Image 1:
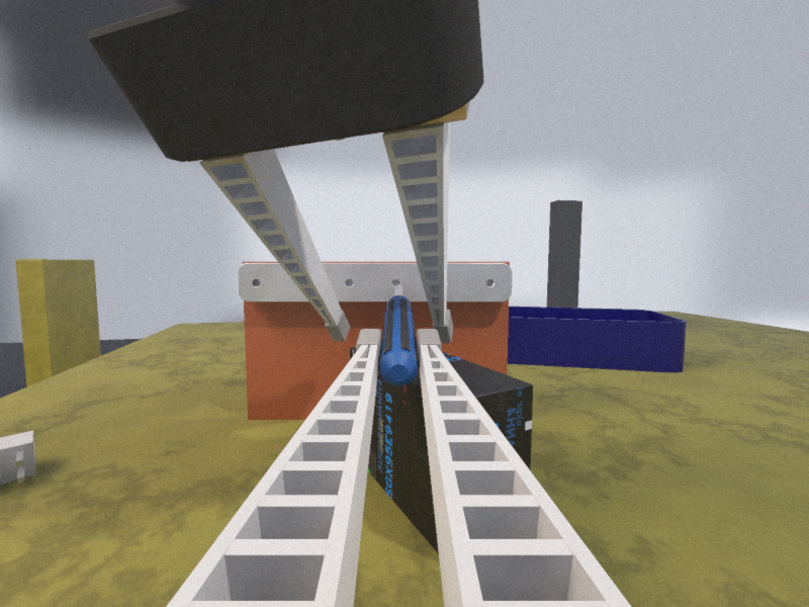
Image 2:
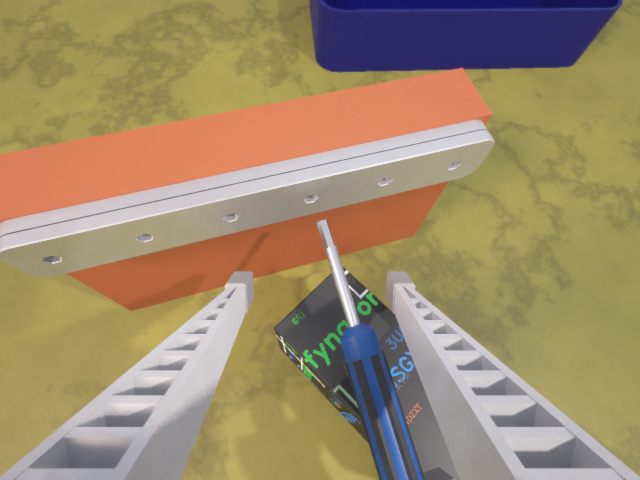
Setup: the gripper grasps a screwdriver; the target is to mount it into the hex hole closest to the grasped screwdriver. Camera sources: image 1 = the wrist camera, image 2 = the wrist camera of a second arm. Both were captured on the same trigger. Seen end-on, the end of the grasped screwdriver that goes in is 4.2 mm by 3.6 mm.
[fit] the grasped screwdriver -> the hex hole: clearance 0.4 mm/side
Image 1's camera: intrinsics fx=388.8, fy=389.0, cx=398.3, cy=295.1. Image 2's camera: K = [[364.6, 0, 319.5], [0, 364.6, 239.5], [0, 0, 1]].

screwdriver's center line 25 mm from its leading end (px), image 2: (343, 289)
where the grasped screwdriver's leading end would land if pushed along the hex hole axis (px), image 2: (315, 201)
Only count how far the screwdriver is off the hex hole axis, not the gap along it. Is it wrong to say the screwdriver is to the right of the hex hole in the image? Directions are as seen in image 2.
No
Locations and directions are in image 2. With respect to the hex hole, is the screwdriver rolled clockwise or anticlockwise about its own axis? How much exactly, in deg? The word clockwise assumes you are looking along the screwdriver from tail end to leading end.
Unclear from this view: somewhere between 8.0 degrees clockwise and 26.0 degrees anticlockwise. A closer look or another angle would help.
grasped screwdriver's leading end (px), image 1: (398, 287)
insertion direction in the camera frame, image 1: [0.01, -0.09, 1.00]
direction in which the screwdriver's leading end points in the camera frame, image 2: [-0.28, -0.93, 0.24]
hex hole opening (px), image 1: (396, 283)
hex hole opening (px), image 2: (310, 199)
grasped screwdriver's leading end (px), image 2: (322, 221)
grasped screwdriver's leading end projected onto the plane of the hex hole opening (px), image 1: (398, 286)
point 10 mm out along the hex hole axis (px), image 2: (319, 223)
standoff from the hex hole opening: 8.7 mm
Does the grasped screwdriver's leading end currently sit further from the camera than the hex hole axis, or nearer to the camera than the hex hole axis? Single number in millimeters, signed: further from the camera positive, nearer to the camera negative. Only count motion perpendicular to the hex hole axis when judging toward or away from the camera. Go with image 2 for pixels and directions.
2.5
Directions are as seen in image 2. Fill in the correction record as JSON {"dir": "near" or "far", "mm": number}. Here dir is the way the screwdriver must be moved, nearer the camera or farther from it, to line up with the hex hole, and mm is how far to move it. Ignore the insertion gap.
{"dir": "near", "mm": 2.5}
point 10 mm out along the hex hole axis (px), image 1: (395, 284)
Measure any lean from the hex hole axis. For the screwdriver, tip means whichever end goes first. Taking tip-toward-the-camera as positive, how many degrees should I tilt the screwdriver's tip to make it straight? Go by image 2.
-9.3 degrees
